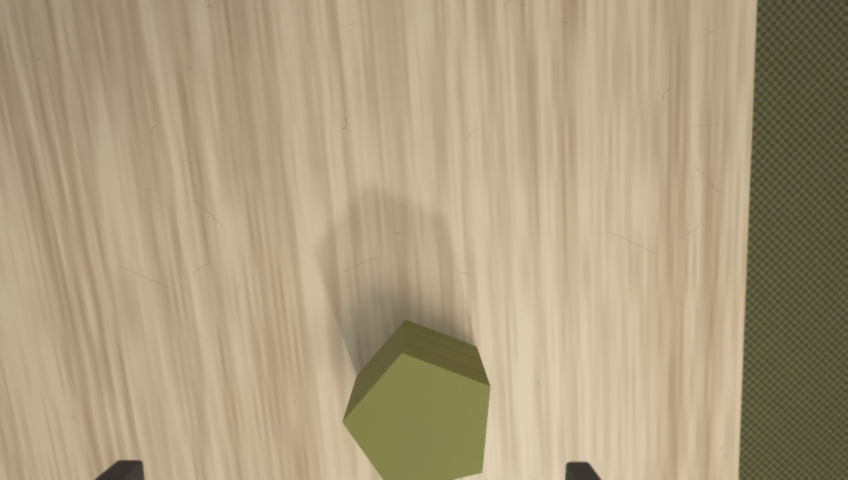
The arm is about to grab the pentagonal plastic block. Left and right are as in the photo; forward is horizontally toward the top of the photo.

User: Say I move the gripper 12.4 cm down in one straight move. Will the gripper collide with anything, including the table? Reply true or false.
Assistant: true

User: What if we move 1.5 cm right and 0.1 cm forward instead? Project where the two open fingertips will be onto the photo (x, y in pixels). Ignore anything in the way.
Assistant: [205, 472] and [625, 474]

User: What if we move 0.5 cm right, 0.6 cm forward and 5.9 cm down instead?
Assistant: [253, 355] and [525, 357]

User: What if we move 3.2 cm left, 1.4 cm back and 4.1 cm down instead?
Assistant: [129, 431] and [430, 433]
